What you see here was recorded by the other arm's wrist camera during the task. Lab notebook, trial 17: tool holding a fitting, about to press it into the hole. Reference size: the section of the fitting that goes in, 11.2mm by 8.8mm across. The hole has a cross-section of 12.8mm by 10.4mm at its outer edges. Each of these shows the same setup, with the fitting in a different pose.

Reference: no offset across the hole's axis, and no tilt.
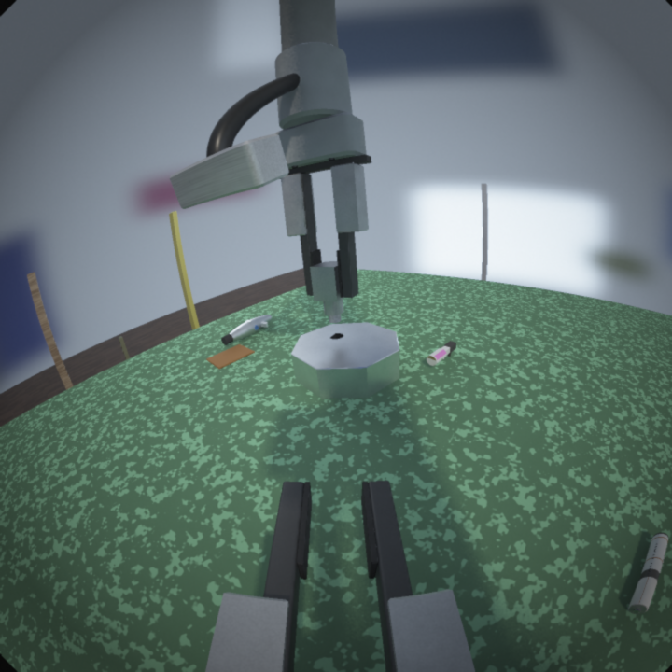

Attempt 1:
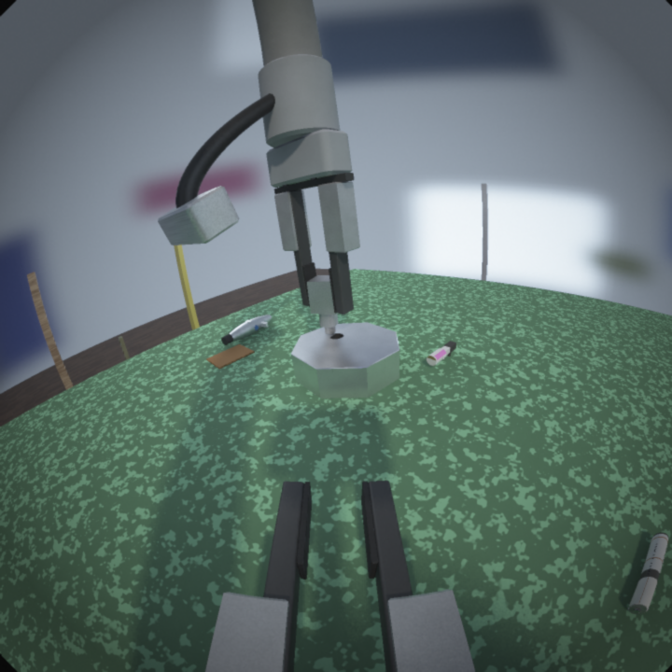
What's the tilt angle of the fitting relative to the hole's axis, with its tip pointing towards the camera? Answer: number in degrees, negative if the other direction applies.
0
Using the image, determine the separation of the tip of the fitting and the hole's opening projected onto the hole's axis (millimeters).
1.7

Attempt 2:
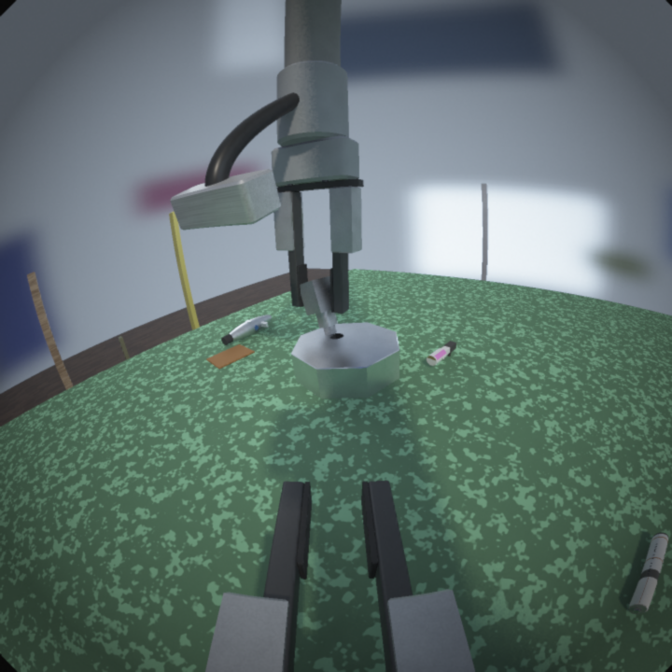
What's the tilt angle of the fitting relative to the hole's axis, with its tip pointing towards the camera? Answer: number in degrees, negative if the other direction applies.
14
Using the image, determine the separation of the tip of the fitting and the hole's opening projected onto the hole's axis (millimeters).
1.1

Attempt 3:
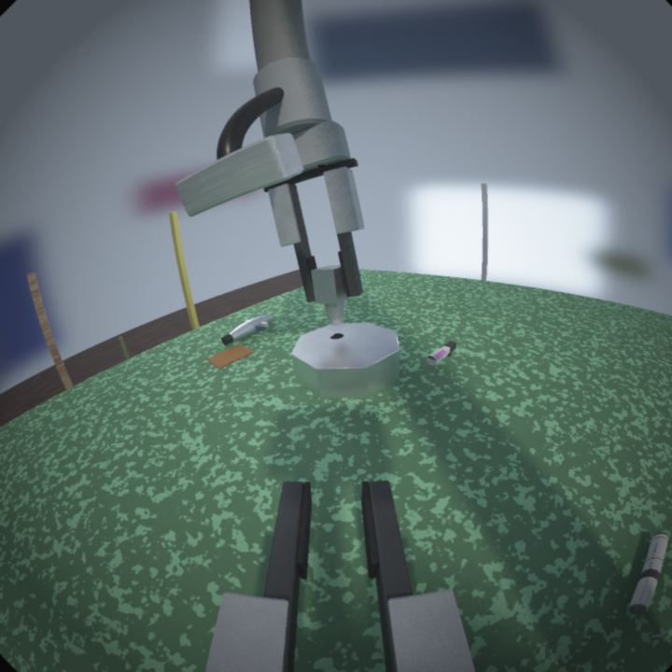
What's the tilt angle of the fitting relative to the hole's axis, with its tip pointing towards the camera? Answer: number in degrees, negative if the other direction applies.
4
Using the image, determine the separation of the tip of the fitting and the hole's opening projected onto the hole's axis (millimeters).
11.4

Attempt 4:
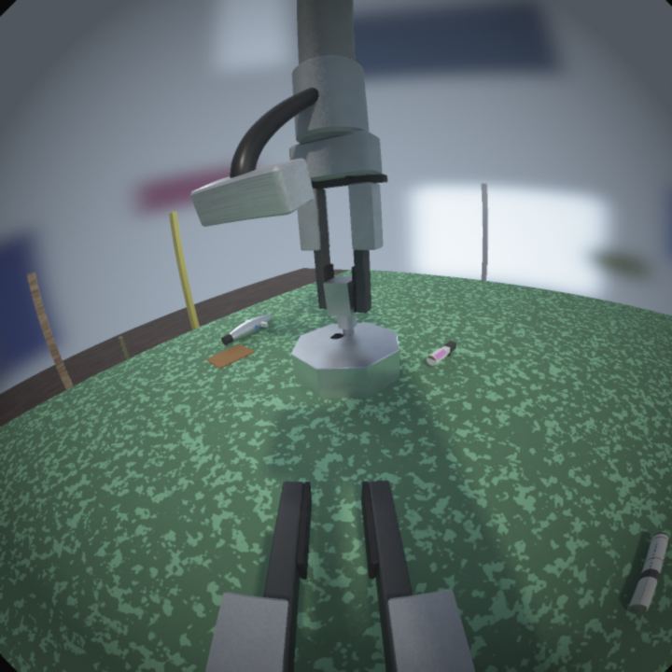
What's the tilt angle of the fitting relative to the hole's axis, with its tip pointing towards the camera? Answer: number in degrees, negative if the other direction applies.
0
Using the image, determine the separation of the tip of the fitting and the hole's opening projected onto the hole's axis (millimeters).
0.3
